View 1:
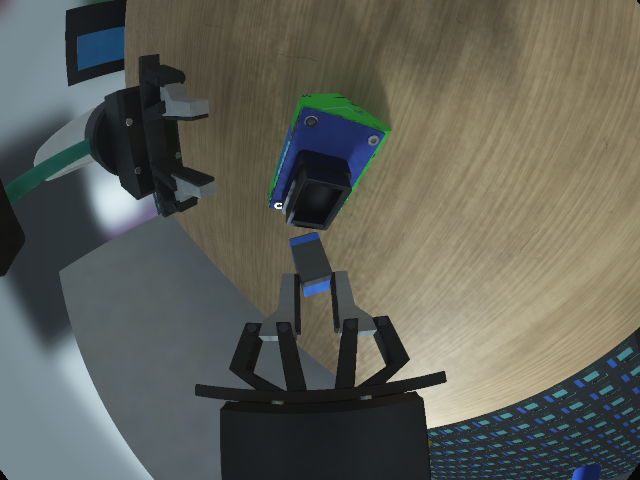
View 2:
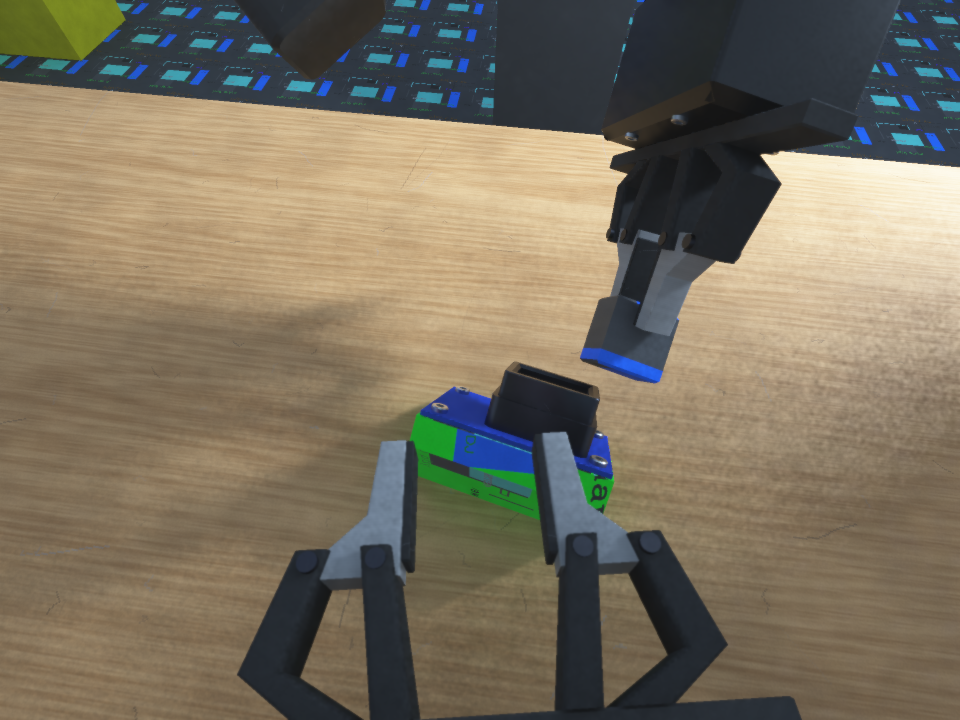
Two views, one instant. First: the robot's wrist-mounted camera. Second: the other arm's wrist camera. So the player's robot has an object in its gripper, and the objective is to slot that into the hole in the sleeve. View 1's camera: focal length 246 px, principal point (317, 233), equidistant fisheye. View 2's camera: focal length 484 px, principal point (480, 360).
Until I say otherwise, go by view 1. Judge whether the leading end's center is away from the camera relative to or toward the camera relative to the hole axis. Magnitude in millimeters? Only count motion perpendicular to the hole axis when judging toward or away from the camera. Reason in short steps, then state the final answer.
View 1: leading end at (303, 245), hole at (317, 208)
View 2: leading end at (617, 372), hole at (553, 378)
Let g be the gap along the axis, d the offset away from view 1's camera, and s the offset to the right in view 1
s ≈ -9.9 mm
In view 1 it looks 20.1 mm out along the axis: 0.74 g + 0.67 d + 0.03 s = 20.1
In view 2 it looks 21.9 mm across the axis (right is positive): 0.92 d - 0.39 s = 21.9
Solving: g = 9.8 mm, d = 19.6 mm
So: away, 19.6 mm

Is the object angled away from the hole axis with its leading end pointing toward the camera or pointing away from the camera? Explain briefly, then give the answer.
If it were straight, the object would be seen about 56° from end-on
It's seen about 63° from end-on
Its back end leans 63 - 56 = 7° away from the camera, so its leading end points toward the camera
So: toward

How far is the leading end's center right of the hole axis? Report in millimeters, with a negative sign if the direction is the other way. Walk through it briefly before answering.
Leading end at (303, 245), hole at (317, 208)
Gap along the axis ≈ 9.9 mm
Pushed straight in, it lands at (302, 231)
Its miss has a component of 17.4 px left
Scale that way ≈ 1.77 px/mm
Offset = 17.4 / 1.77 = 9.8 mm
So: -9.8

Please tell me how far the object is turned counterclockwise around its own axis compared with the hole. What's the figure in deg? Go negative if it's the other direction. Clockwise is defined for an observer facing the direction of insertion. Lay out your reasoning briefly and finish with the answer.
Across its leading end, its midline runs from (292, 248) to (315, 242)
Matched to the hole, that would run from (292, 246) to (314, 244)
So it's rolled about 21° counterclockwise
So: 21
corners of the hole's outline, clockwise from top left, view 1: (309, 185), (343, 192), (323, 226), (293, 222)
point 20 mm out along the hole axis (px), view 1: (321, 238)
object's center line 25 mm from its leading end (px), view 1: (317, 285)
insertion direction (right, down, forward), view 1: [-0.11, -0.80, 0.59]
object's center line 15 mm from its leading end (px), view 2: (629, 334)
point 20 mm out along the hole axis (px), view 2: (569, 329)
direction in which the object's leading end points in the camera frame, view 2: [-0.32, 0.95, -0.03]
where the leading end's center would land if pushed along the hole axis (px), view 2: (609, 396)
